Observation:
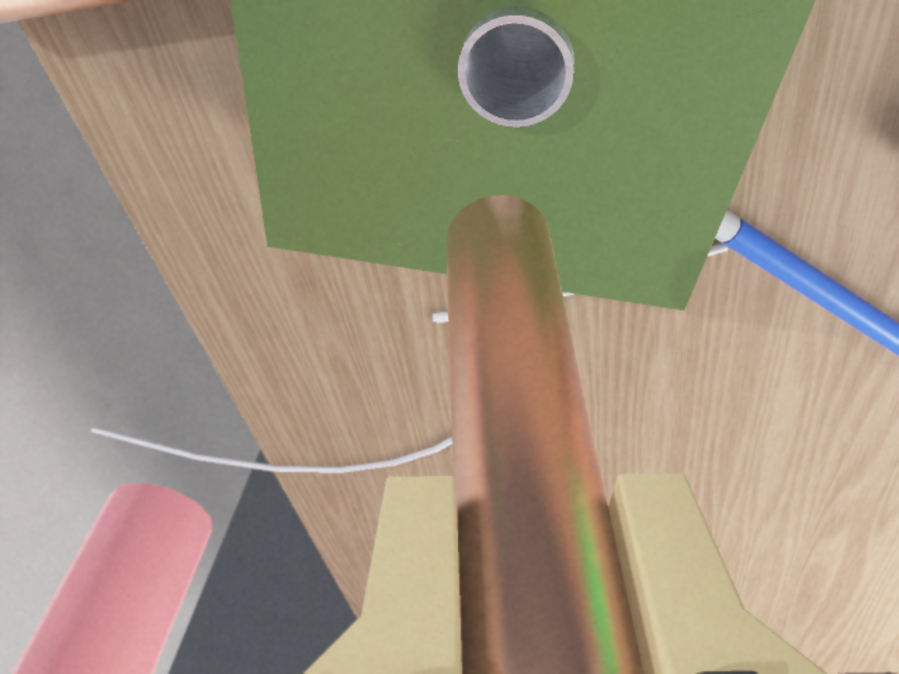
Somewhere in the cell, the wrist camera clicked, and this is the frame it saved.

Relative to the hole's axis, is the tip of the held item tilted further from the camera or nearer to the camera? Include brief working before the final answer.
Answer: If it were straight, the held item would be seen about 38° from end-on
It's seen about 35° from end-on
Its back end leans 38 - 35 = 3° nearer to the camera, so its tip points further from the camera
Answer: Further
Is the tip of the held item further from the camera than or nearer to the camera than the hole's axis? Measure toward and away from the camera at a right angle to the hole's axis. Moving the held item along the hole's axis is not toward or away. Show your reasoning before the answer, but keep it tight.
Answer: Tip at (497, 236), hole at (514, 74)
Gap along the axis ≈ 31.3 mm
Pushed straight in, it lands at (511, 155)
Its miss has a component of 80.9 px further from the camera
Scale that way ≈ 4.06 px/mm
Offset = 80.9 / 4.06 = 19.9 mm
Answer: Further
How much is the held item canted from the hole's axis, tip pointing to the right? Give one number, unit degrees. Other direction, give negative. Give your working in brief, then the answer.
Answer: Tip at (497, 236)
50 mm back along its center line: (519, 422)
If it were straight, that would be at (463, 429)
The difference has a component of 53.2 px to the right
At about 6.39 px/mm, that's 53.2 / 6.39 = 8.3 mm
Its back end leans asin(8.3 / 50) = 10° that way, so its tip points to the left
Answer: -10
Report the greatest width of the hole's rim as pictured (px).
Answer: 100
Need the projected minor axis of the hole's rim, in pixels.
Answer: 96
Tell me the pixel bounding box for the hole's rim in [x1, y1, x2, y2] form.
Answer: [465, 23, 565, 120]
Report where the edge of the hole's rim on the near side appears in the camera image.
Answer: (523, 24)
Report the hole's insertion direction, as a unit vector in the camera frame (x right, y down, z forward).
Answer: [0.15, -0.71, 0.69]
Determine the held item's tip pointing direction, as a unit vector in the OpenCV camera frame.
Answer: [-0.02, -0.68, 0.73]
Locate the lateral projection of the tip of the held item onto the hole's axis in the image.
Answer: (499, 150)
